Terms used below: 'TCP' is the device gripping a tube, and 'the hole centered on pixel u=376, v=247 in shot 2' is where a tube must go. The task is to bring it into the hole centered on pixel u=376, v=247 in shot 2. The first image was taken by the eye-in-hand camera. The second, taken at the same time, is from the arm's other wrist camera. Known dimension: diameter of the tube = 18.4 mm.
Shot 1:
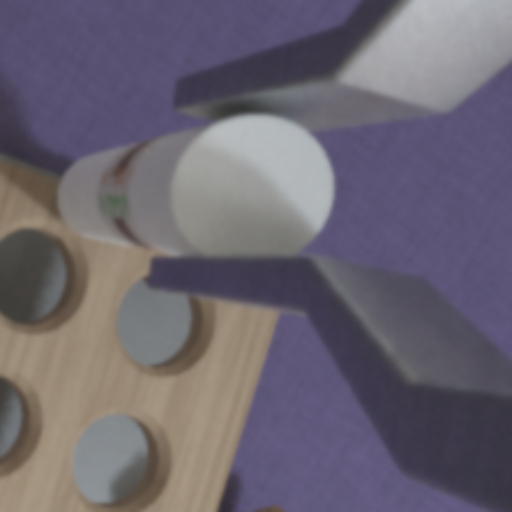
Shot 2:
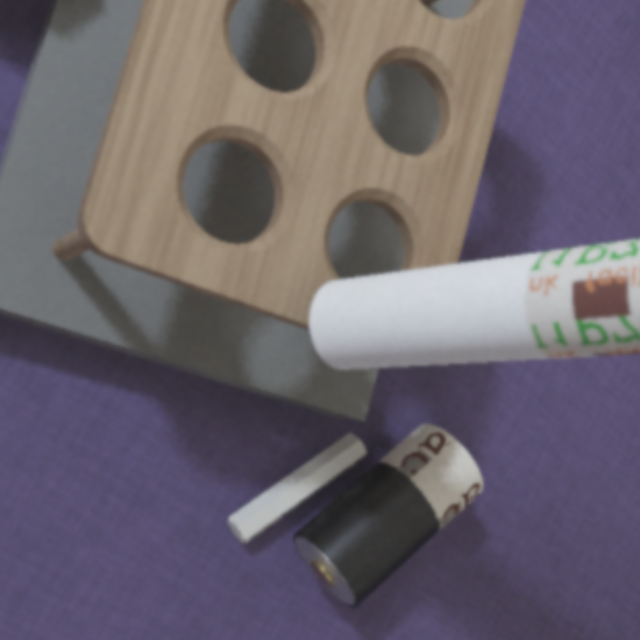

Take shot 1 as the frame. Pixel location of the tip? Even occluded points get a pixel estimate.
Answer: (101, 196)
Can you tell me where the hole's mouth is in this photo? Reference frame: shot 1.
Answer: (34, 276)
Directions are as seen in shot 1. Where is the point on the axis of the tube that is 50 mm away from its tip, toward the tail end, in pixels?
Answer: (154, 194)
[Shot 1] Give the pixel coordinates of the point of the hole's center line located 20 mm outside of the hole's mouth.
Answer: (82, 279)
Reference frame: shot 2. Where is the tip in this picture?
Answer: (337, 325)
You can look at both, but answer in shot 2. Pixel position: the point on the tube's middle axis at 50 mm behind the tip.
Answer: (550, 305)
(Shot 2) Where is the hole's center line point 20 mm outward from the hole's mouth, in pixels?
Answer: (425, 236)
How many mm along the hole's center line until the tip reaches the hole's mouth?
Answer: 4.9 mm
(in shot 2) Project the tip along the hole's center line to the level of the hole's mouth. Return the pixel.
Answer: (326, 326)
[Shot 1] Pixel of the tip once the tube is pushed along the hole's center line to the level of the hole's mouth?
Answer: (88, 197)
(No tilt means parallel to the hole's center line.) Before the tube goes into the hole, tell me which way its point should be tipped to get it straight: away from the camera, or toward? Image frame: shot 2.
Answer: Away
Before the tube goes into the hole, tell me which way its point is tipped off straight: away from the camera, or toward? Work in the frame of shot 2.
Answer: Toward
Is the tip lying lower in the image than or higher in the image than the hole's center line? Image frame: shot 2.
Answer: Lower
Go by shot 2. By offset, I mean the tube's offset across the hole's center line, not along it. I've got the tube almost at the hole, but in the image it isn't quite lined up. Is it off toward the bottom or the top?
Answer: bottom
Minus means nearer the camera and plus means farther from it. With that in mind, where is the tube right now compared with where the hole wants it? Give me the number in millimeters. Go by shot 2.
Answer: -15.0 mm
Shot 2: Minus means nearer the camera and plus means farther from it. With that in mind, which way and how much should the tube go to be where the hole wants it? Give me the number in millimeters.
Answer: +15.0 mm
